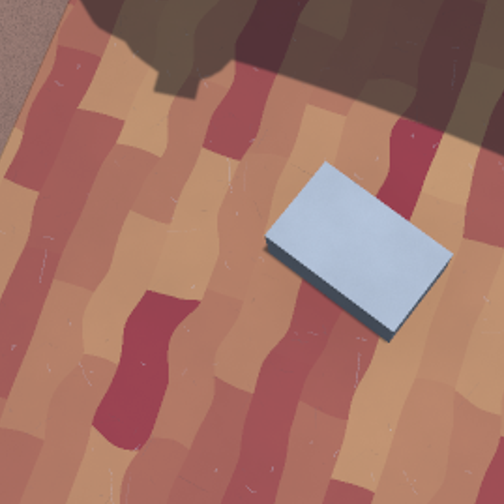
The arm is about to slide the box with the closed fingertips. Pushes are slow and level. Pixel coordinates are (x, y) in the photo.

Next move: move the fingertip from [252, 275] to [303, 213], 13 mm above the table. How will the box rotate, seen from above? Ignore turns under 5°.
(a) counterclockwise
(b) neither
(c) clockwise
c
